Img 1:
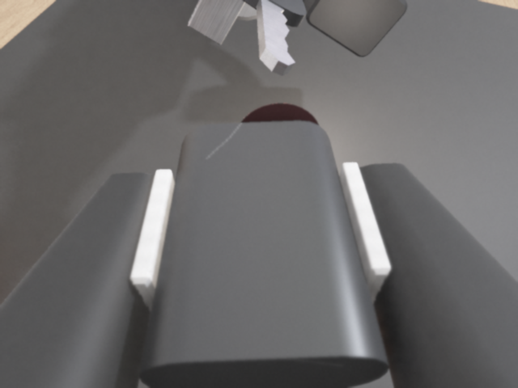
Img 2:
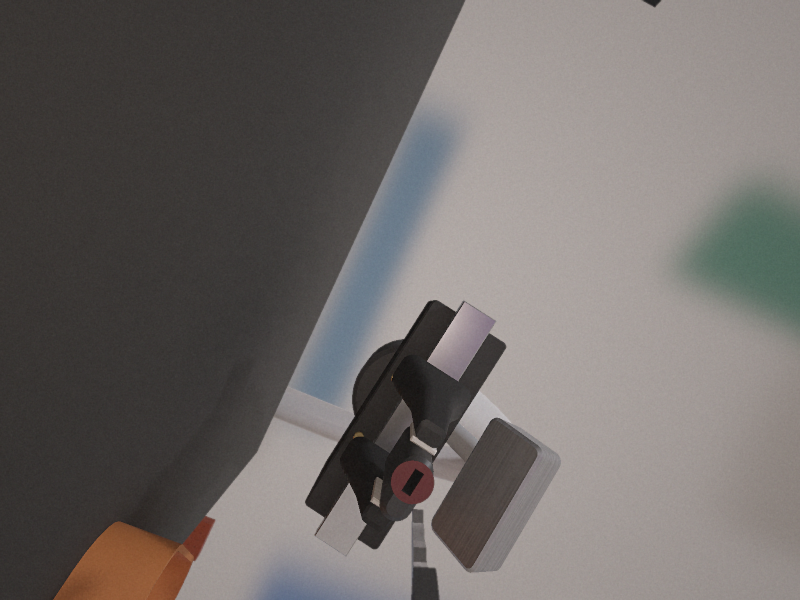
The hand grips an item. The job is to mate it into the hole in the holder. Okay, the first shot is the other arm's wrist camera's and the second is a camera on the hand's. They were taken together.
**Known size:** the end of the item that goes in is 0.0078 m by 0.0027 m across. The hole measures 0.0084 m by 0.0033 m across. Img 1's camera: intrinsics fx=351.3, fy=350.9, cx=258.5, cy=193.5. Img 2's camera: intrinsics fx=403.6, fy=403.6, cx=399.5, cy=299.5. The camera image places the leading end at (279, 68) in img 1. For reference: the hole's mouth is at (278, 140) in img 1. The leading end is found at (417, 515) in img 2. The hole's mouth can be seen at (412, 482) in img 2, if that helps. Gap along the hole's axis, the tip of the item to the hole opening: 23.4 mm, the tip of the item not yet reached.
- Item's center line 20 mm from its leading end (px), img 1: (274, 27)
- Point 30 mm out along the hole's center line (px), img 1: (268, 53)
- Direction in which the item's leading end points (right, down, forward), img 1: [0.03, 0.74, -0.67]
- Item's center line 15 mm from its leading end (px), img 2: (418, 551)
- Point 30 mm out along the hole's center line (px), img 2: (413, 536)
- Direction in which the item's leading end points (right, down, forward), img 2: [0.02, 0.01, 1.00]
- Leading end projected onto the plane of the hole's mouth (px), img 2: (415, 477)
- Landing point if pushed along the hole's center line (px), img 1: (290, 140)
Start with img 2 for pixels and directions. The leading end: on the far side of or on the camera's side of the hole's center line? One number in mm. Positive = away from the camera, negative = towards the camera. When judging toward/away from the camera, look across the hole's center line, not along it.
-2
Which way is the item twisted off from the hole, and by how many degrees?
Counterclockwise, 29°
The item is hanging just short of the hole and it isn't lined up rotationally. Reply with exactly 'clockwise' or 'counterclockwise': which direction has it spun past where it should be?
counterclockwise
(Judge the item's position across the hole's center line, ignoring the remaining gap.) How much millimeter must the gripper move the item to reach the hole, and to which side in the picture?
1 mm to the left
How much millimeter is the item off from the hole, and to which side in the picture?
1 mm to the right
